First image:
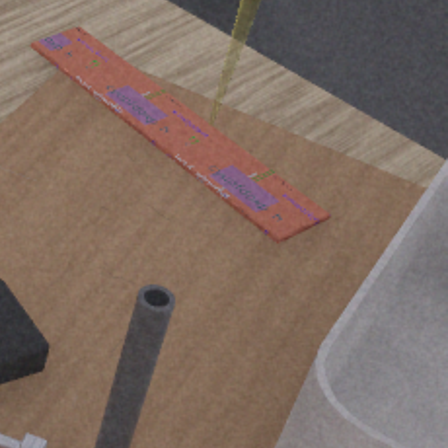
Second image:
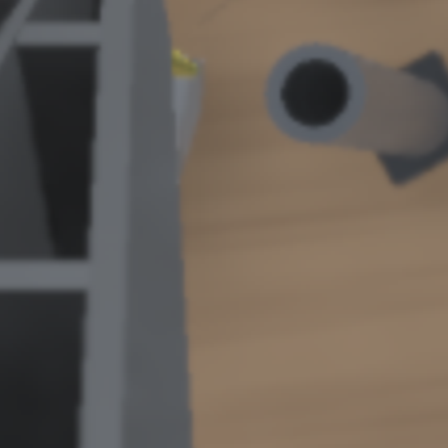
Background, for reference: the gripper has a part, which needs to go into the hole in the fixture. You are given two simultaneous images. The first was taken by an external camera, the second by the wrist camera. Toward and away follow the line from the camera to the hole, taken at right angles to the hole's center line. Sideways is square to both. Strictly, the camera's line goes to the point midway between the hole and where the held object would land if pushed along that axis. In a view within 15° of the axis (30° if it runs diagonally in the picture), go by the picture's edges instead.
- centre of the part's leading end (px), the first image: [210, 124]
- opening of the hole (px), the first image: [156, 297]
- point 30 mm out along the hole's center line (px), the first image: [180, 217]
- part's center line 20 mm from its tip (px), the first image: [233, 54]
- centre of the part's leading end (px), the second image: [191, 70]
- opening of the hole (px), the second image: [315, 92]
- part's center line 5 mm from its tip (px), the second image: [182, 67]
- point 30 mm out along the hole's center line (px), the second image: [263, 79]
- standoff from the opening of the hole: 60.6 mm
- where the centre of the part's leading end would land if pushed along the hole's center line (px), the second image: [311, 98]
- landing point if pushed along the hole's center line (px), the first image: [157, 299]
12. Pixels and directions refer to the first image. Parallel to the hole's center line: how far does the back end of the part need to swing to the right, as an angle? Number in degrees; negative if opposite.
-1.1
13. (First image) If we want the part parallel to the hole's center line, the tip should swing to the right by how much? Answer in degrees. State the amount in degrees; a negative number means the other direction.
1.1
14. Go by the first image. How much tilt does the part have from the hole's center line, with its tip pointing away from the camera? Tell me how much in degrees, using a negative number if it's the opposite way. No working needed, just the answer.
-2.9
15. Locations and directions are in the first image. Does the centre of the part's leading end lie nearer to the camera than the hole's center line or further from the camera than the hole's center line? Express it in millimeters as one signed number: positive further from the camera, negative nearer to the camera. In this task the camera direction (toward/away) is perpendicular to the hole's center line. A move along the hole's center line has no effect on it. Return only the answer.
-0.6
